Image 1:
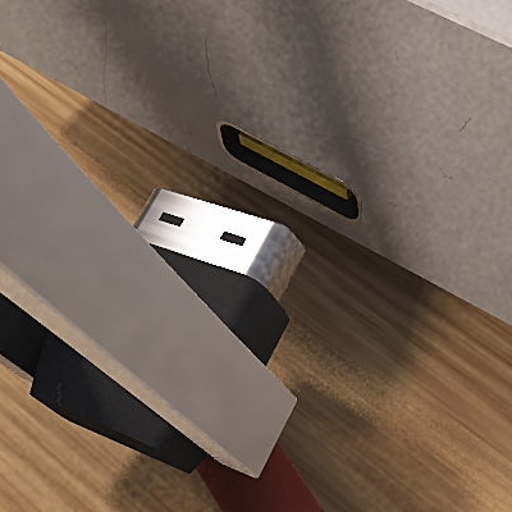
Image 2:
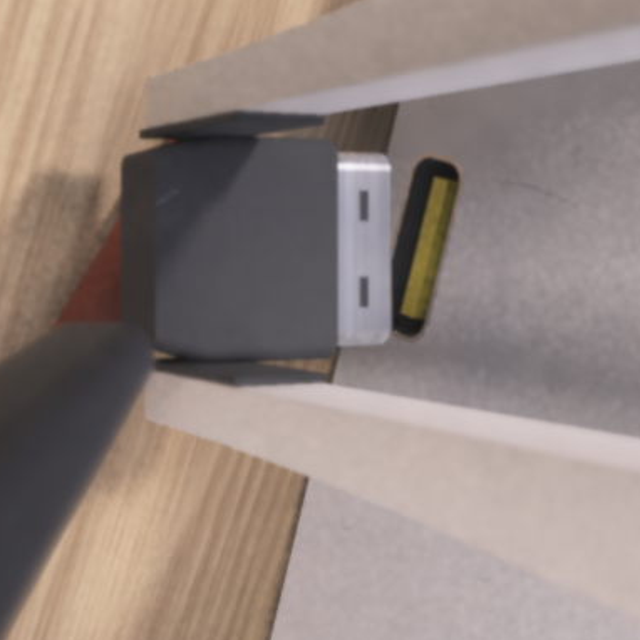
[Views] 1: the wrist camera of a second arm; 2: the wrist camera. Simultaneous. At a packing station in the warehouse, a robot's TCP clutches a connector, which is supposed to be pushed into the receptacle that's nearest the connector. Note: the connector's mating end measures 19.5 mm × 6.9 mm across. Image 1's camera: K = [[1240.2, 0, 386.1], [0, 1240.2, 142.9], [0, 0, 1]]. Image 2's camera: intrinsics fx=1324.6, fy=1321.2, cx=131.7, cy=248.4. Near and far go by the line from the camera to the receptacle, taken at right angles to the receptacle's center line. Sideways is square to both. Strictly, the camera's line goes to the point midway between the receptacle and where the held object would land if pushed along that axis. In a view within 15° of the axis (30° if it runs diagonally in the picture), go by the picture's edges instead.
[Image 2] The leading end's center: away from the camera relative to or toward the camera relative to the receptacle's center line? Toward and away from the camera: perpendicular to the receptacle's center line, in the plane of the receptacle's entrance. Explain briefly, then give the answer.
Image 2: leading end at (373, 248), receptacle at (419, 247)
Image 1: leading end at (229, 218), receptacle at (288, 171)
Let g be the gap along the axis, d the offset away from image 2's camera, and s the offset downward in image 2
s ≈ 0.7 mm
In image 2 it looks 4.6 mm out along the axis: 0.7 g + 0.72 d = 4.6
In image 1 it looks 8.2 mm out along the axis: 0.91 g + 0.35 d - 0.25 s = 8.2
Solving: g = 10.8 mm, d = -4.1 mm
Final answer: Toward
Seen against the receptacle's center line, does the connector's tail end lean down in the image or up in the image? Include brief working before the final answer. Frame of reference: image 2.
Leading end at (373, 248)
20 mm back along its center line: (198, 248)
If it were straight, that would be at (219, 233)
The difference has a component of 17.7 px down in the image
At about 10.44 px/mm, that's 17.7 / 10.44 = 1.7 mm
Its tail end leans asin(1.7 / 20) = 5° that way, so its leading end points up in the image
Final answer: Down
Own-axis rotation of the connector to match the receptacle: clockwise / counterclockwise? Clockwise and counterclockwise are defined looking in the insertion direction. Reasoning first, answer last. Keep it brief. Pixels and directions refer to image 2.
Across its leading end, its midline runs from (373, 343) to (373, 154)
Matched to the receptacle, that would run from (360, 339) to (386, 155)
So it's rolled about 14° counterclockwise
Final answer: Clockwise
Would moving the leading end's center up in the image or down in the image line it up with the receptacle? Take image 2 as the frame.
Up
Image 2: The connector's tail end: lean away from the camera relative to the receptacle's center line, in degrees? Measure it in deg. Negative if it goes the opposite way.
10
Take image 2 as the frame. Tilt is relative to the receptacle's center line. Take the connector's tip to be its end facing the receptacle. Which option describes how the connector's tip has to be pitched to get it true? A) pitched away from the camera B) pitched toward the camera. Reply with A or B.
A
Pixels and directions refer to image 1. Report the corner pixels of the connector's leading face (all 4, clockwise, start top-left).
(149, 182), (288, 224), (312, 254), (176, 212)
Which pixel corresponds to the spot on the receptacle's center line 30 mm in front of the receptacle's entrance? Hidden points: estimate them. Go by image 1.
(128, 368)
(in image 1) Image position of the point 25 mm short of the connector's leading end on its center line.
(116, 420)
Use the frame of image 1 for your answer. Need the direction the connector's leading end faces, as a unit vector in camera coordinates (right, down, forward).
[0.42, -0.82, 0.39]
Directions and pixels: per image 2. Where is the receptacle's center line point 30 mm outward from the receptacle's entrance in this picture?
(201, 224)
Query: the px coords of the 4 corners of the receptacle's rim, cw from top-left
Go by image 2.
(417, 153), (464, 166), (420, 342), (376, 323)
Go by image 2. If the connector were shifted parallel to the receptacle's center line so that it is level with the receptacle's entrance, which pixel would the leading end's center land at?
(446, 256)
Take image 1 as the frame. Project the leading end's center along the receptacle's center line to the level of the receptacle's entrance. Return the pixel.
(285, 150)
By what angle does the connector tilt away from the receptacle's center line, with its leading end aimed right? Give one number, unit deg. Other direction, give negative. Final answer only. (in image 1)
-10
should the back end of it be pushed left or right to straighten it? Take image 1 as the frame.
left
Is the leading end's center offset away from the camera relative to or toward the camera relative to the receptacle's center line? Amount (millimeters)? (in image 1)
Toward, 3.7 mm
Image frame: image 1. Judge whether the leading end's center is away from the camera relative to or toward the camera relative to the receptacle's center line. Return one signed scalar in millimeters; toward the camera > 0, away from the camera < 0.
3.7
